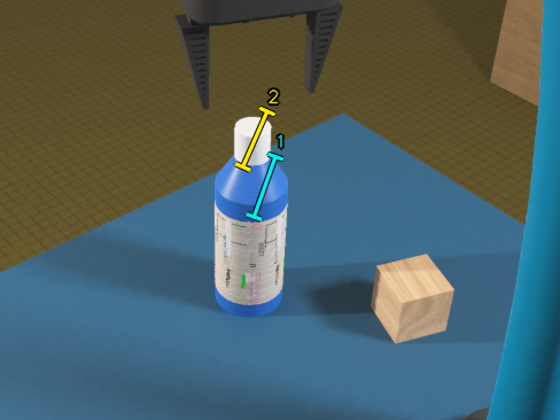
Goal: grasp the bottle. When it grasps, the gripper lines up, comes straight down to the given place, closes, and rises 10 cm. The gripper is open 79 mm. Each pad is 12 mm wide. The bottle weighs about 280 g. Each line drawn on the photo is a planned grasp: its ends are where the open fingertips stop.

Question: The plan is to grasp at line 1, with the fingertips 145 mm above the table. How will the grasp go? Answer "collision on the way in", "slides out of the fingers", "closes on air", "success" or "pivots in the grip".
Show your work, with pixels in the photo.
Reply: Open fingertips: [254, 216] and [275, 156]
Way in: a finger hits the bottle at [268, 121].
Answer: collision on the way in
